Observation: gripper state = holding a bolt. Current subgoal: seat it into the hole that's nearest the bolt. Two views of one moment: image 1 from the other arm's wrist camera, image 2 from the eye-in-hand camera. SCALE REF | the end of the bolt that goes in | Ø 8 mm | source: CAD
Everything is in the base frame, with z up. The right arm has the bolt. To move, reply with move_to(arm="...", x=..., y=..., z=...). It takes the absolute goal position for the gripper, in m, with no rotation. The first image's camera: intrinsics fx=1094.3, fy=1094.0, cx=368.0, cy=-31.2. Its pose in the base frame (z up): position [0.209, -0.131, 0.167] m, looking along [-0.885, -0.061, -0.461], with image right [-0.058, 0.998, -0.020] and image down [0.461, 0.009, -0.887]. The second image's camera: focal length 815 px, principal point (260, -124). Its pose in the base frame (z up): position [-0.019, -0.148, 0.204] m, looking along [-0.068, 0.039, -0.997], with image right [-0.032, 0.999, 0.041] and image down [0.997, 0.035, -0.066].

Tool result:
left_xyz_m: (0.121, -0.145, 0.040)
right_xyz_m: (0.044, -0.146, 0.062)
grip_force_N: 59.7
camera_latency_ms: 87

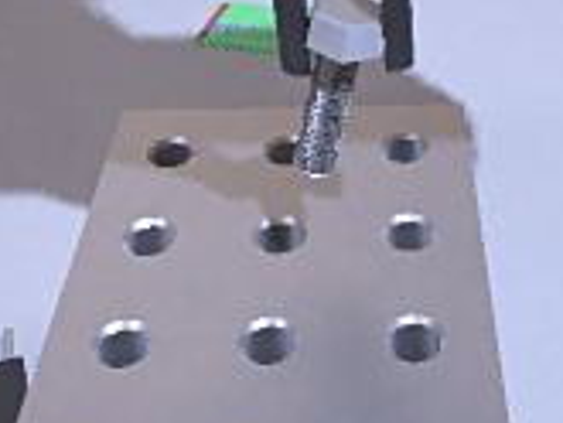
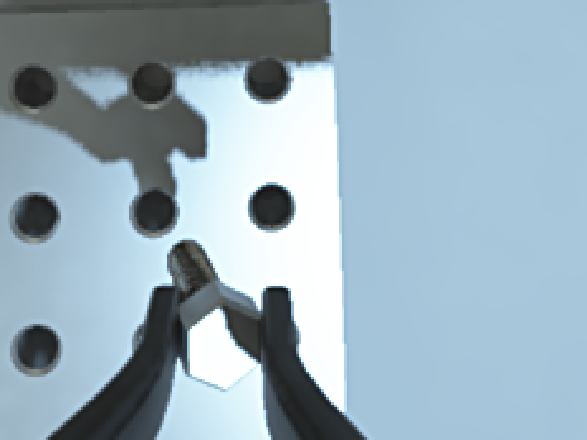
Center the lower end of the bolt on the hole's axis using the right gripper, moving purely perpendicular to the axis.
move_to(arm="right", x=0.042, y=-0.154, z=0.062)
